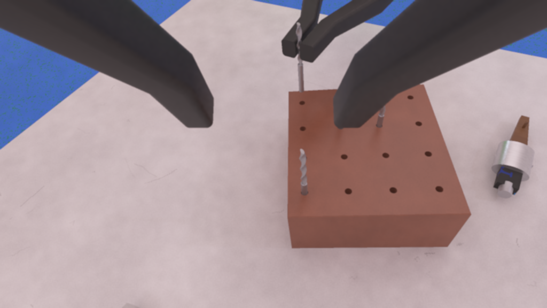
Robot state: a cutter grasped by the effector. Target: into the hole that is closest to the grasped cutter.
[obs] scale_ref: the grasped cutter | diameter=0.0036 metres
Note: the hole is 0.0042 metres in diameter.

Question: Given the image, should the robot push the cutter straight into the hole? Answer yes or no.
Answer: Yes. It's lined up and straight, so slide it straight in.
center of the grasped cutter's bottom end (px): (301, 91)
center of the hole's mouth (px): (302, 102)
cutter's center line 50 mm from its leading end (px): (298, 24)
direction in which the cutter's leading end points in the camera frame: [0.10, 0.62, 0.78]
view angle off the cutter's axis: 49°
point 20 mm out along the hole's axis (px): (301, 80)
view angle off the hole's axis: 47°
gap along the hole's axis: 11.1 mm
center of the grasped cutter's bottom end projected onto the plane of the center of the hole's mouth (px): (302, 102)
